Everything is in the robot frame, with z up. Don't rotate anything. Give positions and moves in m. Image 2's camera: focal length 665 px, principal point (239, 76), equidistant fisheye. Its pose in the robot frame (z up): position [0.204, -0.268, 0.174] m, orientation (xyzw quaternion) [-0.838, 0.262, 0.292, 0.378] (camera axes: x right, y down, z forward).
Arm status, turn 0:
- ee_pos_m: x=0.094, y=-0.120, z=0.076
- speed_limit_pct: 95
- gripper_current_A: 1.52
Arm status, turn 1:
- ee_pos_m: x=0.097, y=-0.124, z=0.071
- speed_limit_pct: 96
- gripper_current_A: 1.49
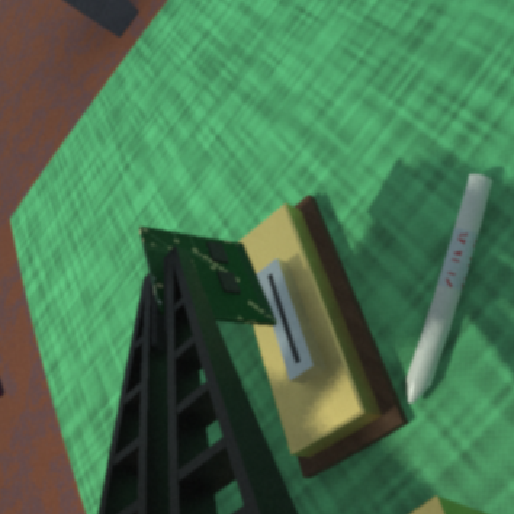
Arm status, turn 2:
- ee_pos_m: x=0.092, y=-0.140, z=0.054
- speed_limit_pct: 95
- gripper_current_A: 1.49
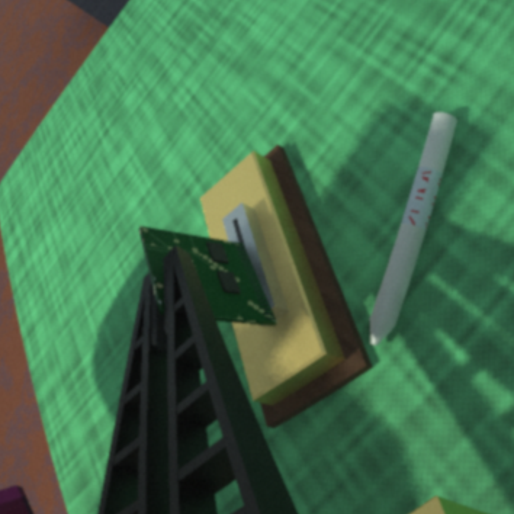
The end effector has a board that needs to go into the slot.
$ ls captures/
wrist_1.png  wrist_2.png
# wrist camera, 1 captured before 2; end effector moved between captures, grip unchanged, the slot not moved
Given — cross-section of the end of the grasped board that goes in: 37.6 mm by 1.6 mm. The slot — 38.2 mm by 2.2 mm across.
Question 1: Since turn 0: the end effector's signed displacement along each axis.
x=-0.002, y=-0.020, z=-0.022
